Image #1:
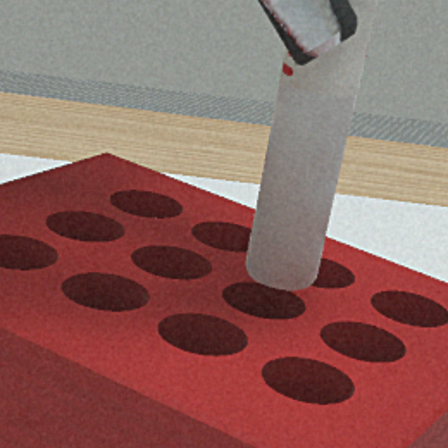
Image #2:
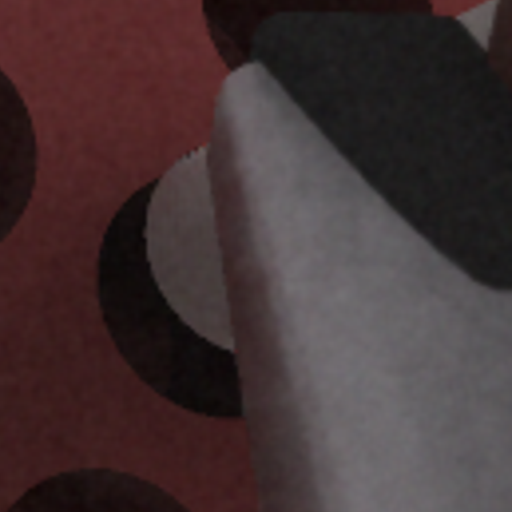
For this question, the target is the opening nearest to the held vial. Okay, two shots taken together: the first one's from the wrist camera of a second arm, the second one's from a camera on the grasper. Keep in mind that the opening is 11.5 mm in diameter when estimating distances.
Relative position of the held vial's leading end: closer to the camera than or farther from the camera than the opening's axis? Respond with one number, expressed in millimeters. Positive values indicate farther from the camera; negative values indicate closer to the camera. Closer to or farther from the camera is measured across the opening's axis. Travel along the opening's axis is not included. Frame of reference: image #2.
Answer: 0.4
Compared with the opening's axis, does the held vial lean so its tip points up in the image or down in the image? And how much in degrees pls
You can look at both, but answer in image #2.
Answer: 0 degrees
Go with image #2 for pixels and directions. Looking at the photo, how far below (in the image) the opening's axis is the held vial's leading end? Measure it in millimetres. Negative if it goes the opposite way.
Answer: -1.4
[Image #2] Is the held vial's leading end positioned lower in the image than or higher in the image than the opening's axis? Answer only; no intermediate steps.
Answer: higher
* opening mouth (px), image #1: [264, 300]
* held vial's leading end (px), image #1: [279, 275]
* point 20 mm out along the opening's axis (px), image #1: [292, 159]
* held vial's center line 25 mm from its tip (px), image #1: [317, 92]
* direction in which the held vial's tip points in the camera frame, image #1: [-0.18, 0.86, 0.48]
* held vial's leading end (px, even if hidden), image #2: [243, 249]
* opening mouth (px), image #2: [217, 292]
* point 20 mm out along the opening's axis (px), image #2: [393, 232]
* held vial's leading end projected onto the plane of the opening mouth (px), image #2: [213, 260]
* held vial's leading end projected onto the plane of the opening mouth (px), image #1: [274, 302]
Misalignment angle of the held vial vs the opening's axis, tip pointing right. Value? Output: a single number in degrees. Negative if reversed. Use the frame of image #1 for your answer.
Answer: 0
